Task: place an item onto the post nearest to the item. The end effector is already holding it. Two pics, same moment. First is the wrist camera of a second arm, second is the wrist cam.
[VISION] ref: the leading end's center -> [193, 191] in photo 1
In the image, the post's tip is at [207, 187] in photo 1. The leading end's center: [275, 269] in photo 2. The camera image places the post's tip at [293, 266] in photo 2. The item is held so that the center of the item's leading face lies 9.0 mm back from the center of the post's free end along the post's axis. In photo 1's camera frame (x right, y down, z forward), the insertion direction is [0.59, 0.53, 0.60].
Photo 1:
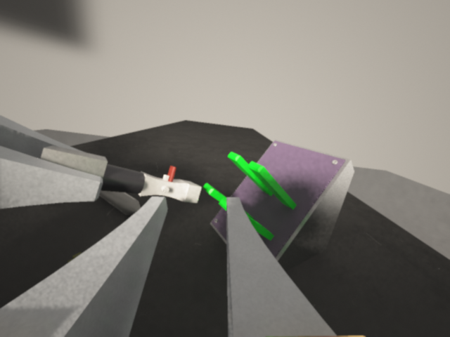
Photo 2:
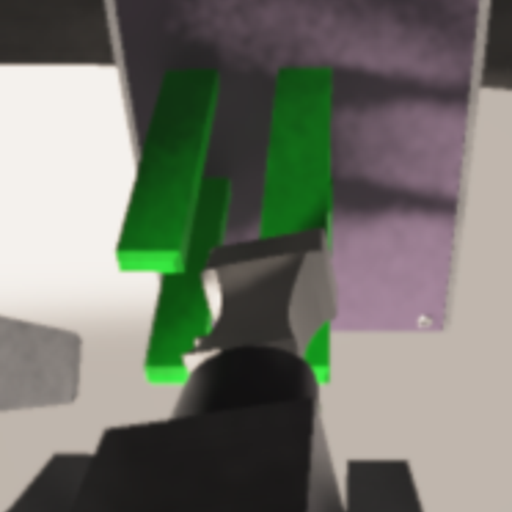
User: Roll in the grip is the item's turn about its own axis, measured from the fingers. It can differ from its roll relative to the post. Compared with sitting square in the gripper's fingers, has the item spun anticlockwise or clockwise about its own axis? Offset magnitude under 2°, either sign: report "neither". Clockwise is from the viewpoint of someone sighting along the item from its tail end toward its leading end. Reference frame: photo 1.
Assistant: Anticlockwise
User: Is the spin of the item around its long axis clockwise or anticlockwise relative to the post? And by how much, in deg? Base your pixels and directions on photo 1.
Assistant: Anticlockwise, 11°
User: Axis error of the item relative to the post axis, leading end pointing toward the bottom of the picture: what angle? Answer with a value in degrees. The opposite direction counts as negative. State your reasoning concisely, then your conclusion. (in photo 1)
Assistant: Leading end at [193, 191]
50 mm back along its center line: [114, 178]
If it were straight, that would be at [130, 150]
The difference has a component of 32.8 px toward the bottom of the picture
At about 1.88 px/mm, that's 32.8 / 1.88 = 17.4 mm
Its tail end leans asin(17.4 / 50) = 20° that way, so its leading end points toward the top of the picture
Answer: -20
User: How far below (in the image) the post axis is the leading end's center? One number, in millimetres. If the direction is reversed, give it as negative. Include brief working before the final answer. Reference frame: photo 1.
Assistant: Leading end at [193, 191], post at [207, 187]
Gap along the axis ≈ 9.0 mm
Pushed straight on, it lands at [201, 197]
Its miss has a component of 10.9 px toward the bottom of the picture
Scale that way ≈ 1.34 px/mm
Offset = 10.9 / 1.34 = 8.1 mm
Answer: 8.1
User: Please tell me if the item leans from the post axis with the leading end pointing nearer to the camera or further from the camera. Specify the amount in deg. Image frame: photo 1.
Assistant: Nearer, 1°
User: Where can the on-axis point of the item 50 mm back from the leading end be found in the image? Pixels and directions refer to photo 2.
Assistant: [238, 453]
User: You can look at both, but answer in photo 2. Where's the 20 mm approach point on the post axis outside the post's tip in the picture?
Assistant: [288, 353]
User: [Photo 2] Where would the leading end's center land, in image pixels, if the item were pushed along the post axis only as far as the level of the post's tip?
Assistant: [277, 232]
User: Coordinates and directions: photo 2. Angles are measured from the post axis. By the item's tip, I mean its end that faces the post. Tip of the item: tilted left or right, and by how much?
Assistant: Right by 3°
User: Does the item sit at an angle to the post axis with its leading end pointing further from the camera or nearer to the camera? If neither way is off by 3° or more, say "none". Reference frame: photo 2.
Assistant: Further
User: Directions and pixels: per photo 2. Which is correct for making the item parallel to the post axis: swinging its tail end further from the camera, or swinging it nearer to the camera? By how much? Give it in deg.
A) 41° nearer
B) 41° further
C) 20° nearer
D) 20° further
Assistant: D
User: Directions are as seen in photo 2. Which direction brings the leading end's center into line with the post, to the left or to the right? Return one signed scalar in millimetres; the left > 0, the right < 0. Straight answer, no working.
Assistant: -3.0
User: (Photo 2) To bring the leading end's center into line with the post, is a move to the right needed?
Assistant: Yes
